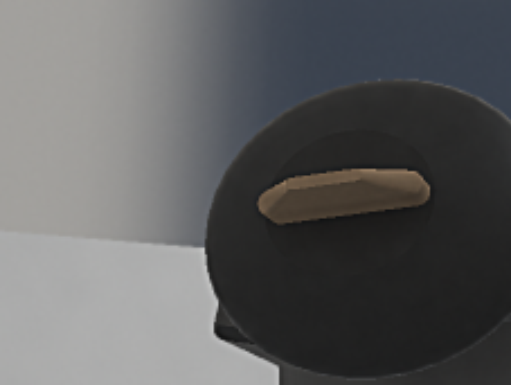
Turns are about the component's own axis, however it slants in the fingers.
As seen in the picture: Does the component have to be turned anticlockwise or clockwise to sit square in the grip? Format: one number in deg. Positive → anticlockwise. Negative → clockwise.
-14
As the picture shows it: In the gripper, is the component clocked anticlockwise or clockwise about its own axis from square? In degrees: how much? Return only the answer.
14° anticlockwise
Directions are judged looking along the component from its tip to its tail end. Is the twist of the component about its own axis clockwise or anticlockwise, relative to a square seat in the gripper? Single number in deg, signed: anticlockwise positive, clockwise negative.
14
